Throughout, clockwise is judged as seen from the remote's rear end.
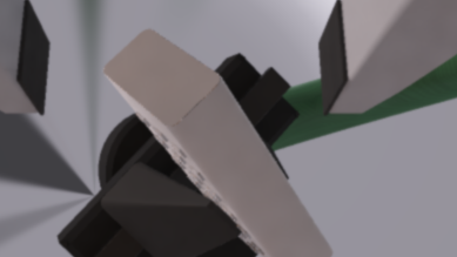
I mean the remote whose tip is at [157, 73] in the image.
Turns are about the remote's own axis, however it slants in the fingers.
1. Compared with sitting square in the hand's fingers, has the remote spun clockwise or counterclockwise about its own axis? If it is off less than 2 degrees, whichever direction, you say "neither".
counterclockwise
